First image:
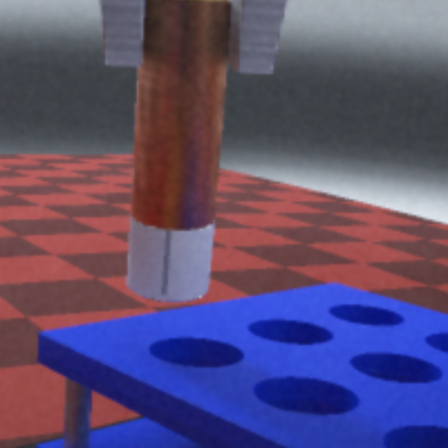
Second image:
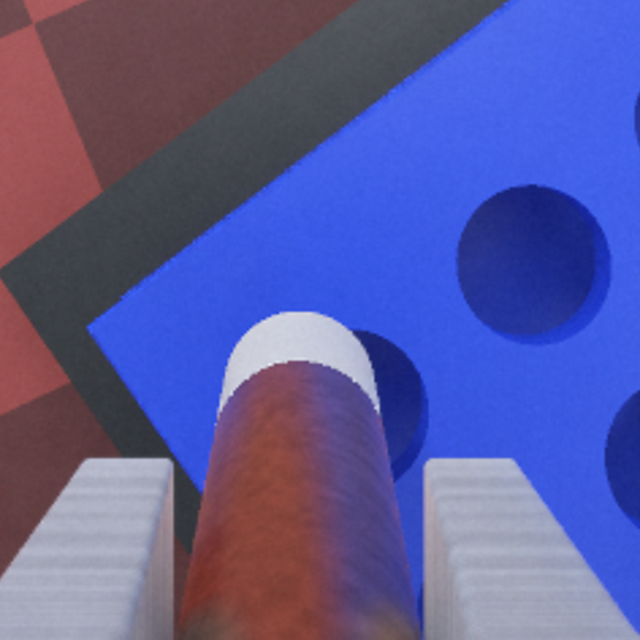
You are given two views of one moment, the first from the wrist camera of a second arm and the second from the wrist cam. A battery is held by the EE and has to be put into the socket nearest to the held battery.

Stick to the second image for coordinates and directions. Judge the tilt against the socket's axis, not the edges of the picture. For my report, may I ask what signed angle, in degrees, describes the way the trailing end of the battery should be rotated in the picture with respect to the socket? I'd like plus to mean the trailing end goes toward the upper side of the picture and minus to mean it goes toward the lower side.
+9°

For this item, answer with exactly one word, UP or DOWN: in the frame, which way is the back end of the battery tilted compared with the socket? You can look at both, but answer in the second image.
DOWN

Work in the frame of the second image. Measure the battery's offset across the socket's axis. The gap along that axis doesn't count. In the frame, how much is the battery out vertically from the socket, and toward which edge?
4.9 mm, toward the top edge

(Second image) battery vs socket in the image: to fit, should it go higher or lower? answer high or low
low

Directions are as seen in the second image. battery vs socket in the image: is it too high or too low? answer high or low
high

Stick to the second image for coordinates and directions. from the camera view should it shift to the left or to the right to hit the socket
to the right

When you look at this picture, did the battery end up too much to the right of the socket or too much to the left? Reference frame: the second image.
left
